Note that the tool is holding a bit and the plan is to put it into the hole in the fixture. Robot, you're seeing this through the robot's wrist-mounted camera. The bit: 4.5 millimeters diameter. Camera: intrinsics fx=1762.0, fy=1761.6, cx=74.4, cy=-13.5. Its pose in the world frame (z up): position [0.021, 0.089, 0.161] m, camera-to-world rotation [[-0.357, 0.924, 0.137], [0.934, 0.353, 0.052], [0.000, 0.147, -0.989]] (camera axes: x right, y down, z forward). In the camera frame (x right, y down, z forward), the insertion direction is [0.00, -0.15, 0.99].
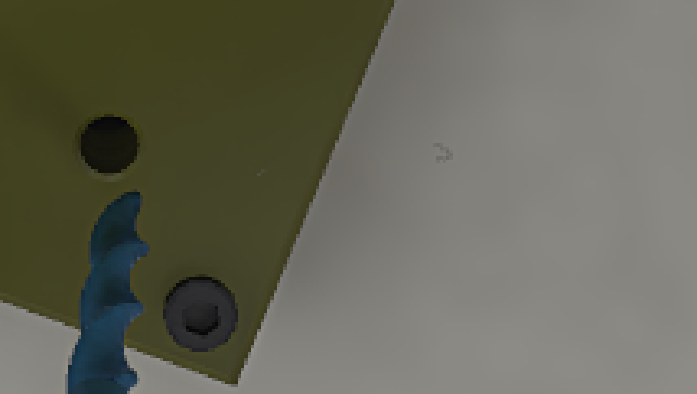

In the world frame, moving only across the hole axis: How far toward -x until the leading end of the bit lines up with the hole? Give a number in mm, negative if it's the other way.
3
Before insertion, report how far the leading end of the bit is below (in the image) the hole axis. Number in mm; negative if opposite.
4
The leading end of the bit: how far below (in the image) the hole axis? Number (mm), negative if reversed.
4
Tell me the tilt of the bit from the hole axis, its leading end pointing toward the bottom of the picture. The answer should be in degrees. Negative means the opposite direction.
-4
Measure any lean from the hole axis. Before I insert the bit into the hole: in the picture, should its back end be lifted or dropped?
Lifted
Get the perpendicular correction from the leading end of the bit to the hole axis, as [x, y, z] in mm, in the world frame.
[-3.2, -2.3, 0.0]
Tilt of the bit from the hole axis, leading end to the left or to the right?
right
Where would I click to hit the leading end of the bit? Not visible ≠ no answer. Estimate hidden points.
[123, 214]
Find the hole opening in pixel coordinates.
[109, 146]
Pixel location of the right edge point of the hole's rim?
[139, 146]
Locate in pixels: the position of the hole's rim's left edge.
[79, 146]
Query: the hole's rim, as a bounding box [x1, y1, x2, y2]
[79, 117, 139, 175]
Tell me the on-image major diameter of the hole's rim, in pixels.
60
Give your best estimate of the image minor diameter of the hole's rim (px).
58
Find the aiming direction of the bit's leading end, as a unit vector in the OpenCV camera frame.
[0.07, -0.21, 0.97]
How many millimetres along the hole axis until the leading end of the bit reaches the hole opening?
Can't tell exactly from nearly end-on: probably 3 to 19 mm. A side view would settle it.
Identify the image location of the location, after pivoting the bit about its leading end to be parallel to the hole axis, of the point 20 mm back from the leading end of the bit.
[131, 295]
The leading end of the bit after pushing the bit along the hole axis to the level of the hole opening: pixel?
[121, 191]
